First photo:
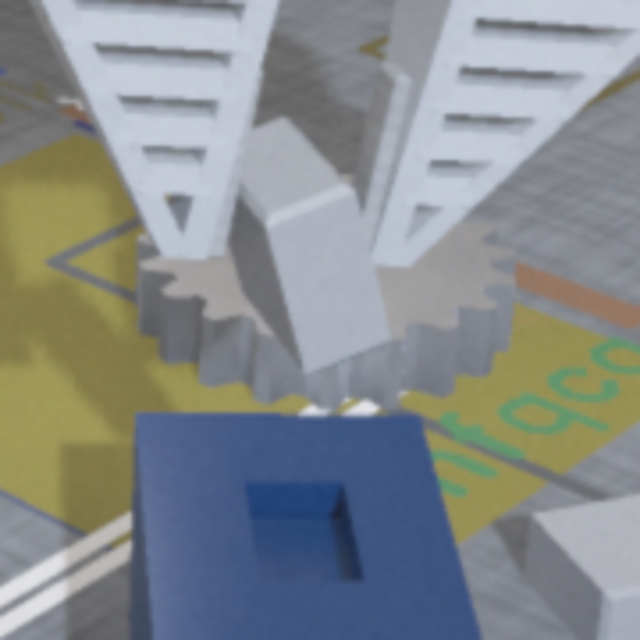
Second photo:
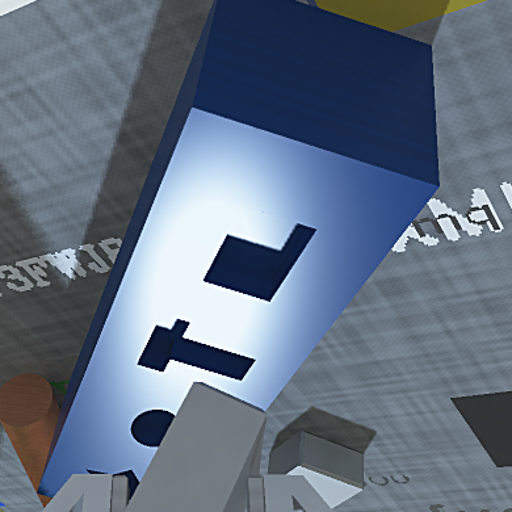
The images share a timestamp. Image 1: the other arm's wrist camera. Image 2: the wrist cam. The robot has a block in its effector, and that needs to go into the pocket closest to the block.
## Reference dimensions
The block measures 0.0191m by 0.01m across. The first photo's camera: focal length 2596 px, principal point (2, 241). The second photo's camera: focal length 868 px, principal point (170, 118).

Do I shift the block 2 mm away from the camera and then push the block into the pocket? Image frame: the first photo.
Not yet. Tilt the block's back end 15° right and 7° away from the camera, pivoting on its leading end. Roll it 16° clockwise, as seen from its back end. Then make that move, and guide it straight in.
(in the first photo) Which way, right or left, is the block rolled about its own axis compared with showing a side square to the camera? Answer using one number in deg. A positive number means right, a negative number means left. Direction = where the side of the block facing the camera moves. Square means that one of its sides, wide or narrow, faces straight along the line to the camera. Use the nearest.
+14
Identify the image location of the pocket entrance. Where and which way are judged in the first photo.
(302, 529)
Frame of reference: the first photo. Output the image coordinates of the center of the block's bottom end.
(316, 322)
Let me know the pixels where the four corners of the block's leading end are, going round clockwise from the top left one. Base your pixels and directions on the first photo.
(253, 300), (321, 272), (383, 345), (311, 374)
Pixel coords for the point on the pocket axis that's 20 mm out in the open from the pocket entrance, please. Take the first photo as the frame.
(312, 375)
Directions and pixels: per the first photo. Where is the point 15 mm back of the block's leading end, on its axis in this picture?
(286, 206)
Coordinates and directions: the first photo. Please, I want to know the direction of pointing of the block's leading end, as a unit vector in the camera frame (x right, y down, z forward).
[0.27, 0.82, 0.50]
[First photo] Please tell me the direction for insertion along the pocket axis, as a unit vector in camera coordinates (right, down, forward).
[0.00, 0.90, 0.44]
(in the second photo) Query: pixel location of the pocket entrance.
(256, 256)
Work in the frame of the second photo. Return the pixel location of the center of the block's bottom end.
(229, 427)
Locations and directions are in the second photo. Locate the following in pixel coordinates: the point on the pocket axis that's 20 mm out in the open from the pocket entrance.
(241, 372)
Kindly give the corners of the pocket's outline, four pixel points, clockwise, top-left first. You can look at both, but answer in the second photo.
(241, 205), (317, 229), (269, 302), (202, 281)
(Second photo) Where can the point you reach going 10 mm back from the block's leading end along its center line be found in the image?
(197, 495)
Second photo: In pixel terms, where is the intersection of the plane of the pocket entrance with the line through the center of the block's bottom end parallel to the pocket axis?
(252, 261)
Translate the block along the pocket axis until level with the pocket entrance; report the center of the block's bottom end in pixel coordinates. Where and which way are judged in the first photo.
(302, 536)
